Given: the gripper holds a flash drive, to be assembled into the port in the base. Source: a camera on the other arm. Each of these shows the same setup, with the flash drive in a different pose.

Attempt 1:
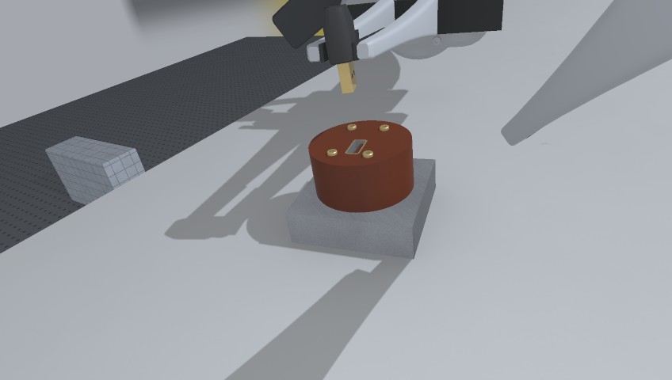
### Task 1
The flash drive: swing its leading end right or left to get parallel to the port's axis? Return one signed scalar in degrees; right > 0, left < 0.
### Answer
-3.4
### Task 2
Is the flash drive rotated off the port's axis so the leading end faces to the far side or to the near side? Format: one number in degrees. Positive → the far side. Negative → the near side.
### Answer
-4.0
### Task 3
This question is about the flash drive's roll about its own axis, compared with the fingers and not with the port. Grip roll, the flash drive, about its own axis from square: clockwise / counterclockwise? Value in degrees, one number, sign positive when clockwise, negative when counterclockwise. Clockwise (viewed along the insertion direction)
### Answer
-11.2
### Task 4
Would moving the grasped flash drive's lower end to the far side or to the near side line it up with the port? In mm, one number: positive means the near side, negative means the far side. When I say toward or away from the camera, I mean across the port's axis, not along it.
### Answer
-2
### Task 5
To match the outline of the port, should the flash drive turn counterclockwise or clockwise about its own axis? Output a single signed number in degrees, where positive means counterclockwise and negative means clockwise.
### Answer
-11.3
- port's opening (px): (356, 146)
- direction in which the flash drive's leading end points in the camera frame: [0.19, 0.88, 0.44]

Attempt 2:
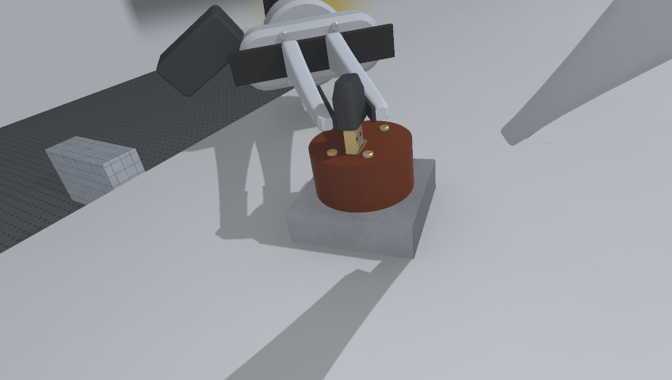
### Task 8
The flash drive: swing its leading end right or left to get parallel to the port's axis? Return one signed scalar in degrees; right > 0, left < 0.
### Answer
0.0
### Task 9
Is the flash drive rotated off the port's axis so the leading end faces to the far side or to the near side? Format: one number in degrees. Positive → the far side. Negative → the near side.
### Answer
0.0
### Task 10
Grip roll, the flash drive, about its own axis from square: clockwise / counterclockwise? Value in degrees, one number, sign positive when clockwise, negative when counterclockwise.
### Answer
28.9
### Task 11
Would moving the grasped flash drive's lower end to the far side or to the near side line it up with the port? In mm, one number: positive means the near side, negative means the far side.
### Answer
-2
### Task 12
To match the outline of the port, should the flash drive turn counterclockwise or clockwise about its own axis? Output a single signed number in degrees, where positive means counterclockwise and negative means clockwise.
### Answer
-2.1
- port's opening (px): (356, 146)
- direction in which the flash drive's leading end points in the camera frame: [0.14, 0.85, 0.51]

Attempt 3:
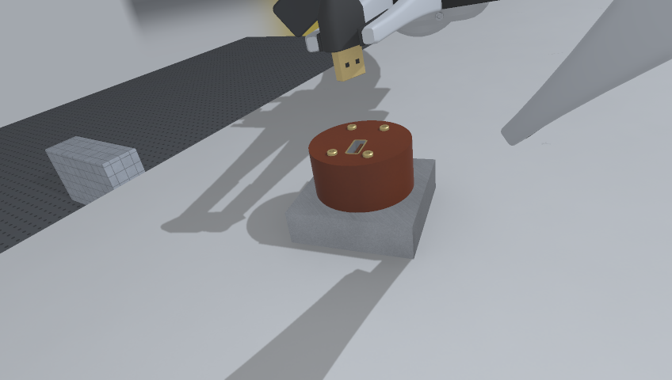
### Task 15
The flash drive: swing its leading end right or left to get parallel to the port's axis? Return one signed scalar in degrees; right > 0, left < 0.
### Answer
-3.3
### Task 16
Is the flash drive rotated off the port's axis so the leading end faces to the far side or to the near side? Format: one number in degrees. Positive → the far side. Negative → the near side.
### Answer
-2.6
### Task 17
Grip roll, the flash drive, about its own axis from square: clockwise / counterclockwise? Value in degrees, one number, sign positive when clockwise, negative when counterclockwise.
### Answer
31.4
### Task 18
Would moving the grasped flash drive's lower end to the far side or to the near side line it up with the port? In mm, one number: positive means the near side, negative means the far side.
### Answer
3
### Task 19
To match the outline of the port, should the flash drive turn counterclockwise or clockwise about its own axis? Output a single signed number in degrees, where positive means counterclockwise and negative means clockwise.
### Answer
31.4
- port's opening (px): (356, 146)
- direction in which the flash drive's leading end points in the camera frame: [0.19, 0.87, 0.46]

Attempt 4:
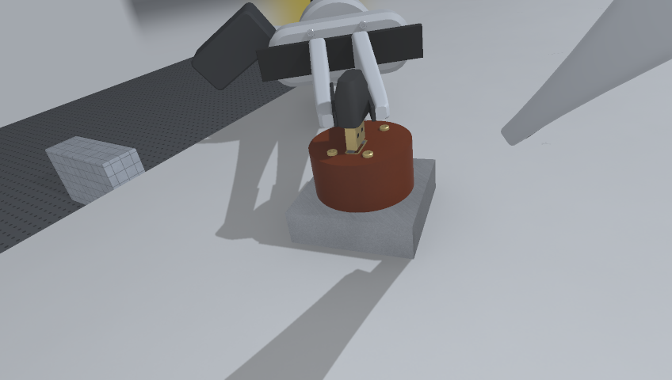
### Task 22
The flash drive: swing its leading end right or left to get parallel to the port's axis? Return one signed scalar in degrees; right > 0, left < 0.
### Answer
1.3
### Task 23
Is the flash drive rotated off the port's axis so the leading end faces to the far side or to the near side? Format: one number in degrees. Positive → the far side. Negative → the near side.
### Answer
4.9
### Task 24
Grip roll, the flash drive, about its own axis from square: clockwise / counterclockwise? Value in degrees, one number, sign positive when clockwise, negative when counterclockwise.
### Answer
24.2
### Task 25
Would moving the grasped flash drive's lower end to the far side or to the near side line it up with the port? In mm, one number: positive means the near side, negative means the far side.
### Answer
0
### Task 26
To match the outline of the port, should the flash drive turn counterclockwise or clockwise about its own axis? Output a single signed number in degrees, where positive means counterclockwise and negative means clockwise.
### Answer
1.3
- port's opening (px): (356, 146)
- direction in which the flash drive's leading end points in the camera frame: [0.11, 0.81, 0.58]

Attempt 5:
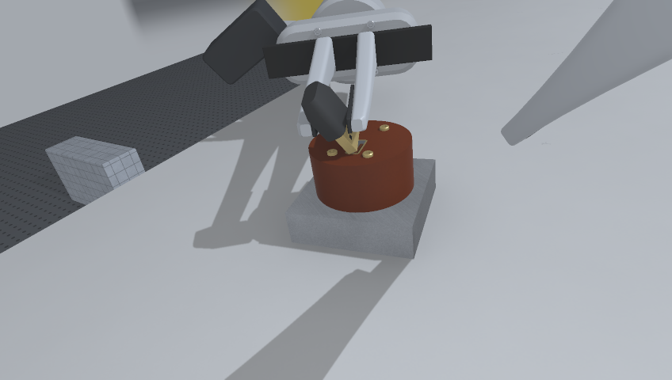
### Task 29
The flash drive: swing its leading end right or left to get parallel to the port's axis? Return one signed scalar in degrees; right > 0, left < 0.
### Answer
-28.4
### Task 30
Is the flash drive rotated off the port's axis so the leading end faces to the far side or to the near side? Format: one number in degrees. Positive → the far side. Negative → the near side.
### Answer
14.0
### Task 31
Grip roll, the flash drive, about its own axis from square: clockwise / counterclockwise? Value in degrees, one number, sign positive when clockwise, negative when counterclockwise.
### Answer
5.8
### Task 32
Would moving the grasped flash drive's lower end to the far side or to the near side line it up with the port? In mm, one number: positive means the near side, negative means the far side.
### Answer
-2
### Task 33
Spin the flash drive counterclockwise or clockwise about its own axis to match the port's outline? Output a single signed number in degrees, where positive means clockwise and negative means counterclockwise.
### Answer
6.4
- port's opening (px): (356, 146)
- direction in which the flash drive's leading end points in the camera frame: [0.59, 0.56, 0.58]

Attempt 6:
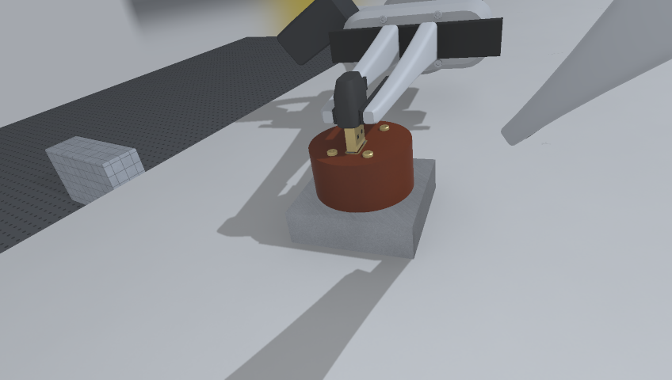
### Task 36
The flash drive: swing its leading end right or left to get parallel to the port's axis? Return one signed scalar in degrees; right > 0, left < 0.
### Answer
0.0
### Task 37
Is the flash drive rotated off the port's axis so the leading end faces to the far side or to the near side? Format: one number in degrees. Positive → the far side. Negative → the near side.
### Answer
0.0
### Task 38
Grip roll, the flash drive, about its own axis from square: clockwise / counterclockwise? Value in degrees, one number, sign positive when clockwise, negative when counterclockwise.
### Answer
0.0
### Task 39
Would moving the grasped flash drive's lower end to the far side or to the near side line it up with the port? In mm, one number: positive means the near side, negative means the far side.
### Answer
0
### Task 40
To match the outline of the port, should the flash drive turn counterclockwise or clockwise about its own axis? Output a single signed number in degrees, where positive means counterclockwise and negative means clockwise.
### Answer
0.0
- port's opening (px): (356, 146)
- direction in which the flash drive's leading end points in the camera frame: [0.14, 0.85, 0.51]

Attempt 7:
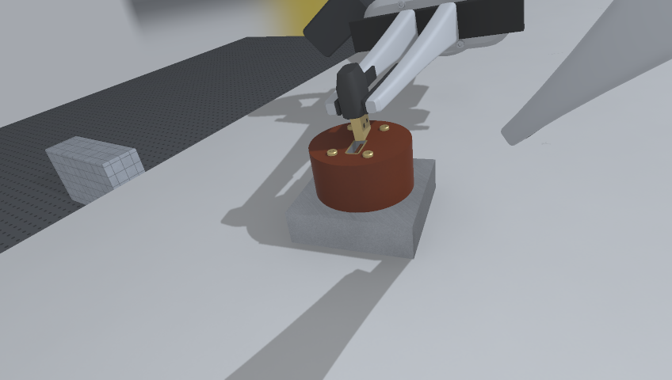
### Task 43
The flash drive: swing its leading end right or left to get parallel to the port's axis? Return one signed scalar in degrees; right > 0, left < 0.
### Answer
-6.5
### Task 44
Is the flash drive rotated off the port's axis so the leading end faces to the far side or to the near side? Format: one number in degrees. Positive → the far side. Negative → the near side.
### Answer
0.7
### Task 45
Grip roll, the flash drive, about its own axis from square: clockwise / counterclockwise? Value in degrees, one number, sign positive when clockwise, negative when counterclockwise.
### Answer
-8.9
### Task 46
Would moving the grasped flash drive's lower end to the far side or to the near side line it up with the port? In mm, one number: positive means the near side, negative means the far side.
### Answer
8
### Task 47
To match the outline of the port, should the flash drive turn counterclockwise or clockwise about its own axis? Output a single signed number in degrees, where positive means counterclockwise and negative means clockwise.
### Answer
-2.8
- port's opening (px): (356, 146)
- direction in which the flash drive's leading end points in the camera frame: [0.25, 0.83, 0.50]
